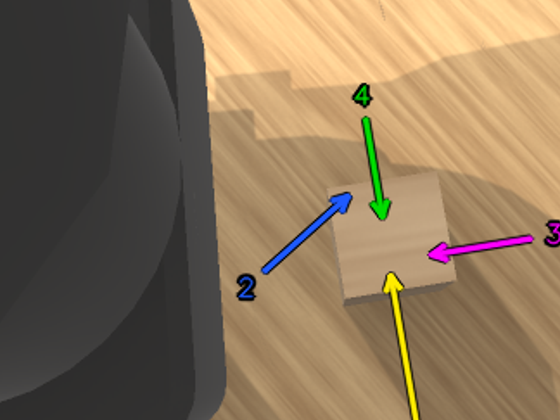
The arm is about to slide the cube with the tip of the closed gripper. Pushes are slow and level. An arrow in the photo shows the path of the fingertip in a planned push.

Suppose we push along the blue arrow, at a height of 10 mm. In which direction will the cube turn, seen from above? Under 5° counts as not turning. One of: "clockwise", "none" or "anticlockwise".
clockwise
